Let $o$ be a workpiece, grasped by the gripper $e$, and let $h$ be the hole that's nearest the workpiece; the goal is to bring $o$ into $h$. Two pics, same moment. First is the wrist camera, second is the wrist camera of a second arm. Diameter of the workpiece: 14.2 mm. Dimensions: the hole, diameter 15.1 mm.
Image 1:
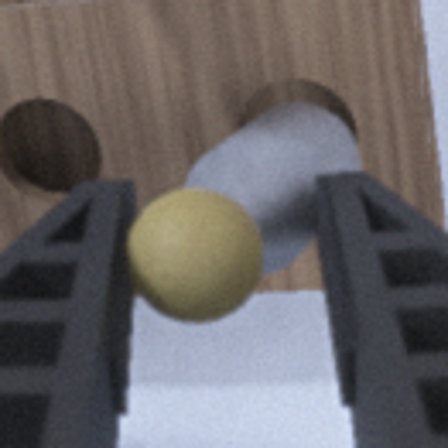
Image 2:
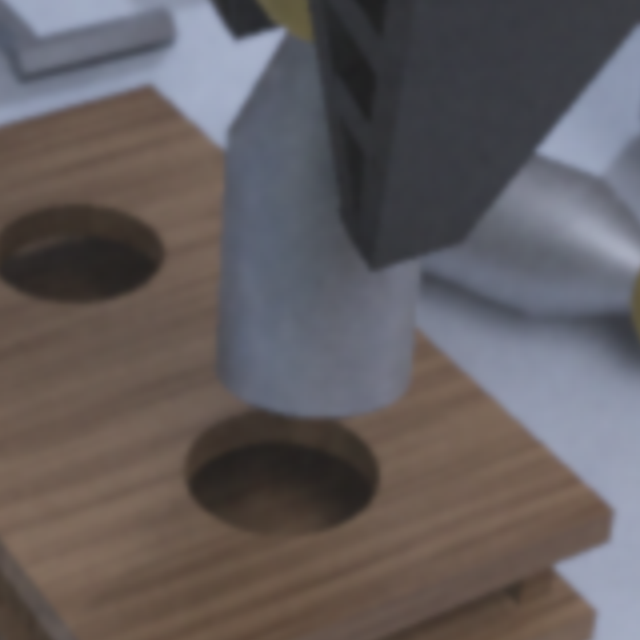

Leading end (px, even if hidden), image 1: (302, 160)
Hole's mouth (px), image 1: (297, 135)
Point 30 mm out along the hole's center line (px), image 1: (253, 244)
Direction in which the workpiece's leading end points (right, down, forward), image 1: [0.31, -0.14, 0.94]
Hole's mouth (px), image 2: (281, 470)
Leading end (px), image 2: (312, 378)
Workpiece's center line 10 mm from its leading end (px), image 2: (320, 250)
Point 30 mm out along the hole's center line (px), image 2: (297, 130)
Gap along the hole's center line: 10 mm
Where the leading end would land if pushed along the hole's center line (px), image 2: (306, 484)
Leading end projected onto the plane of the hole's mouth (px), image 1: (314, 128)
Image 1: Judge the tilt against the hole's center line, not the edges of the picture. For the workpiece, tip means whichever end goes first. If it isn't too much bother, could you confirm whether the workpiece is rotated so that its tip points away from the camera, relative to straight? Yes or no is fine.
Yes
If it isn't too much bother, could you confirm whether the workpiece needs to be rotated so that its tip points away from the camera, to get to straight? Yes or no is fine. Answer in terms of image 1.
No
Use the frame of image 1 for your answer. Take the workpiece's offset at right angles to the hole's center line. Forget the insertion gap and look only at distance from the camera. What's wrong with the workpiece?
Too close to the camera.
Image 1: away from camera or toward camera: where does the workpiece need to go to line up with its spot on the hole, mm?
away from camera, 2 mm
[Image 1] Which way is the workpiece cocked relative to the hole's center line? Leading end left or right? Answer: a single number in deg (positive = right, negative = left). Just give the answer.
+11.3
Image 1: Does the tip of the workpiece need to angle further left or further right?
Further left
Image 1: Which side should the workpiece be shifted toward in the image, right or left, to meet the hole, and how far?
Left, 2 mm
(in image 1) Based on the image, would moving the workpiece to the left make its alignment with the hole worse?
No
